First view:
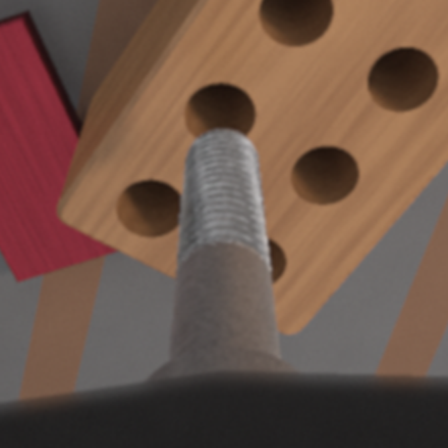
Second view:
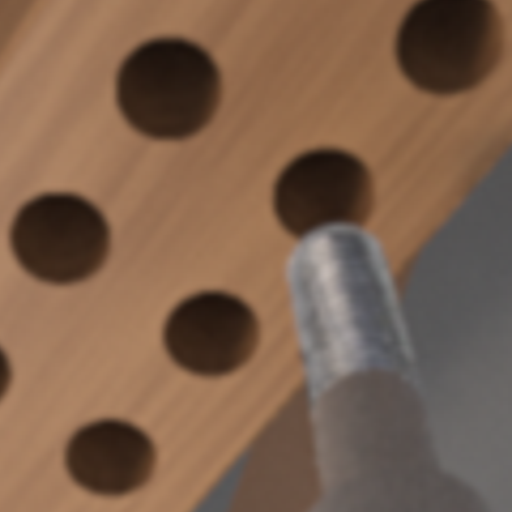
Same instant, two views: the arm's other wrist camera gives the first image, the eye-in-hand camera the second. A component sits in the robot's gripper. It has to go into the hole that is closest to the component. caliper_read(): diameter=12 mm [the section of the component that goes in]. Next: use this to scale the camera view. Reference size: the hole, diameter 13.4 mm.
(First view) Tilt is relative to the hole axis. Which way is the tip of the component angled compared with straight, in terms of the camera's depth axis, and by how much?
Away from the camera, 3°

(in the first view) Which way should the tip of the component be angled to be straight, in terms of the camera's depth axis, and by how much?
Toward the camera, 3°

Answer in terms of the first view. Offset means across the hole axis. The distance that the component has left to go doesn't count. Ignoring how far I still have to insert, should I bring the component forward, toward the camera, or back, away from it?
I should bring it back.

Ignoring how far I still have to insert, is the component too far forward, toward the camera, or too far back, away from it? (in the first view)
It's too far forward.
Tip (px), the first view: (221, 160)
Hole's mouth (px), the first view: (220, 115)
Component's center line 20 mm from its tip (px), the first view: (222, 230)
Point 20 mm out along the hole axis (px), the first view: (222, 173)
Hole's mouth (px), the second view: (324, 196)
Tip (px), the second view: (337, 267)
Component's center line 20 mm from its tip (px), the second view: (356, 358)
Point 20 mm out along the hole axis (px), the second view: (339, 265)
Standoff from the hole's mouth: 18 mm
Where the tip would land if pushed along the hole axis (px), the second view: (324, 205)
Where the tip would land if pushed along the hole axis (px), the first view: (219, 109)
